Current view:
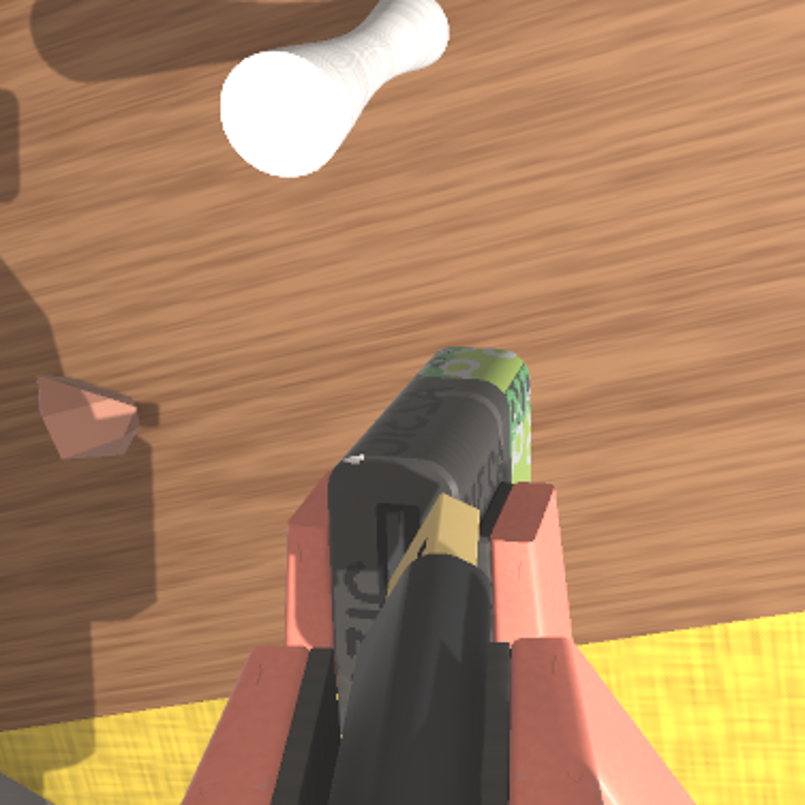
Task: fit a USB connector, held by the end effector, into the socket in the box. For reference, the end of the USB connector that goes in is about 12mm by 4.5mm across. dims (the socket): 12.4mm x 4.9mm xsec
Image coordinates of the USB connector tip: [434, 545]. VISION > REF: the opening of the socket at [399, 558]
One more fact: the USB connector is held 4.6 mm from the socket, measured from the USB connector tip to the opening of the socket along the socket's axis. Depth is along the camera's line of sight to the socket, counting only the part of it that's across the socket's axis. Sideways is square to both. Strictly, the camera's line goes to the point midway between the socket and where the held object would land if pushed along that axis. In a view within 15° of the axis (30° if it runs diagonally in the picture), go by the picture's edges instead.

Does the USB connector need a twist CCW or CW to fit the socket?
It needs a 30° twist CCW.
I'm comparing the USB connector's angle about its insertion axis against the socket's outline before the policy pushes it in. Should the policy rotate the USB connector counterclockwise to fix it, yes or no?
Yes.
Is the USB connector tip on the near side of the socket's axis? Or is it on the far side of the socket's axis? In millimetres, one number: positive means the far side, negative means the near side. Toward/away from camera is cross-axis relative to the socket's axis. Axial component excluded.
-6
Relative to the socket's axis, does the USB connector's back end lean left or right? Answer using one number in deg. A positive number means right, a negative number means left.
14
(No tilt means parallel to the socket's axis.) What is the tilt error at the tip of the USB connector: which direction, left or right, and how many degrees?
Left, 14°
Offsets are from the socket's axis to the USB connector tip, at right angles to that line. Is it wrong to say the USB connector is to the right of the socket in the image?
No
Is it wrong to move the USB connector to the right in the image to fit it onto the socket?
Yes
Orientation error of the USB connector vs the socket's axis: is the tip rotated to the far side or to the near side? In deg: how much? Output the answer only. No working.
Near side, 1°
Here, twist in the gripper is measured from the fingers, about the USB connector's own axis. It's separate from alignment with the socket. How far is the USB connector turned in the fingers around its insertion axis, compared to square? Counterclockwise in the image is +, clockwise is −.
-30°
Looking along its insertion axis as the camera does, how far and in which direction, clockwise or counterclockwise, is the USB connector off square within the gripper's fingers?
It's 30° clockwise off square in the fingers.
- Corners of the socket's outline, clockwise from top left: [375, 502], [420, 505], [422, 614], [379, 610]
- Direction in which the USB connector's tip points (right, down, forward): [-0.03, -0.29, 0.96]
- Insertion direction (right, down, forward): [0.17, -0.15, 0.97]
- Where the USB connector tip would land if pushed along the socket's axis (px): [445, 526]
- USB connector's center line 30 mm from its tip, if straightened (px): [331, 721]
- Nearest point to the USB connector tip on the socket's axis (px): [386, 579]
